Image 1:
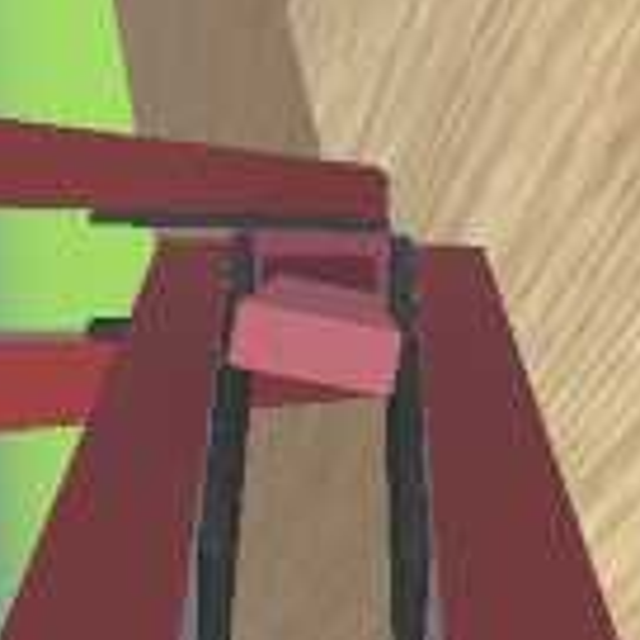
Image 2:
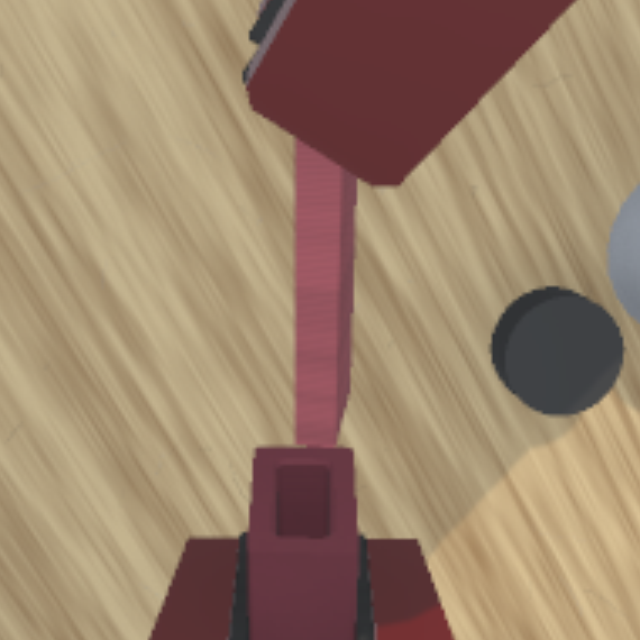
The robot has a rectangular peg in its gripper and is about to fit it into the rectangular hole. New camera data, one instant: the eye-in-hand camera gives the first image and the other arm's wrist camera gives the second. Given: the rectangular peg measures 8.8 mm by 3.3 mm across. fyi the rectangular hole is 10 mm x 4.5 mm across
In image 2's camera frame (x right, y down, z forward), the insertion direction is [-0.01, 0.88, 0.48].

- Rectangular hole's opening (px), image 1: [319, 282]
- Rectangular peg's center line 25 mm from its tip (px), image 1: [321, 320]
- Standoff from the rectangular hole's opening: 8 mm
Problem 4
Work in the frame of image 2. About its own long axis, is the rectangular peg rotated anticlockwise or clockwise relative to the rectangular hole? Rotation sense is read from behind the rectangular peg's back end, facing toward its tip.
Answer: Clockwise
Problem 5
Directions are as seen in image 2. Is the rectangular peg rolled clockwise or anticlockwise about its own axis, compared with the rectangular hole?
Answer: Clockwise
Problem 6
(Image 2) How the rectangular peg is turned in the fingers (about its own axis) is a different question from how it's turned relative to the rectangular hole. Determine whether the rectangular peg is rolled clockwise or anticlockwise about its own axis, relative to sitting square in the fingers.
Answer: Clockwise
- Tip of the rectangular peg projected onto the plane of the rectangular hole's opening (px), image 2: [321, 491]
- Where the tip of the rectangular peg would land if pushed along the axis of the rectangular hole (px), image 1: [326, 300]
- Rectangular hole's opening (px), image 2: [303, 496]
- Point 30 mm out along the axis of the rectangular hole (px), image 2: [306, 165]
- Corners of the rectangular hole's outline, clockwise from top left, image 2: [278, 461], [329, 461], [331, 535], [275, 534]
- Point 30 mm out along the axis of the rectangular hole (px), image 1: [313, 294]
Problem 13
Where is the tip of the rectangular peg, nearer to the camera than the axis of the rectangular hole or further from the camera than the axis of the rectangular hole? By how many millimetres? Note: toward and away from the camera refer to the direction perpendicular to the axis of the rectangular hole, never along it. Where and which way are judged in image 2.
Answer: 1 mm further
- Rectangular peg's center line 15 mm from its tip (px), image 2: [326, 251]
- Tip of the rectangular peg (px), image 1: [325, 304]
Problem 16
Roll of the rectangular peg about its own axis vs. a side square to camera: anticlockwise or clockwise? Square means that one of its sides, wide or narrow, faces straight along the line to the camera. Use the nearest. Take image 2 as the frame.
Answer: Clockwise
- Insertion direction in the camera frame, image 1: [-0.01, 0.19, 0.98]
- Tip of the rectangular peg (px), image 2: [323, 415]
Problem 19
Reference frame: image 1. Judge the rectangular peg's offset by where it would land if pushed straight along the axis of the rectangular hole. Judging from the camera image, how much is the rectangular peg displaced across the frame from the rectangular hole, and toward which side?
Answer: 1 mm toward the right
